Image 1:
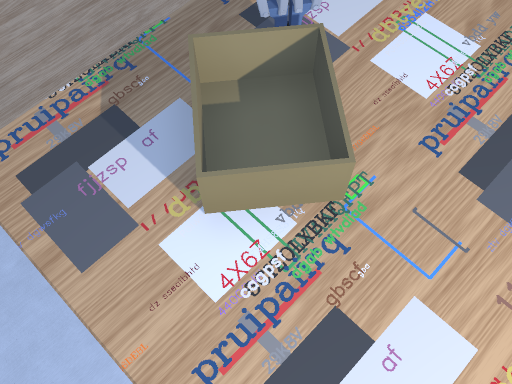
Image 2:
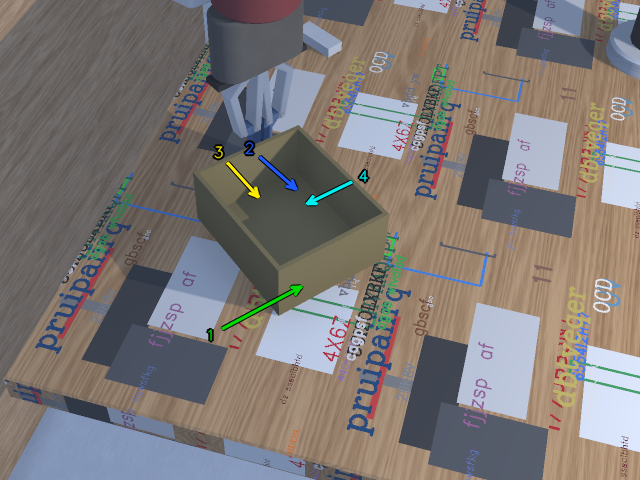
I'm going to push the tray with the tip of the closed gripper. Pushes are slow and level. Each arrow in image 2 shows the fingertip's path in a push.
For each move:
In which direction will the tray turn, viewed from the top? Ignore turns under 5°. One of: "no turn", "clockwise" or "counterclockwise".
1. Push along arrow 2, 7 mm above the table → clockwise
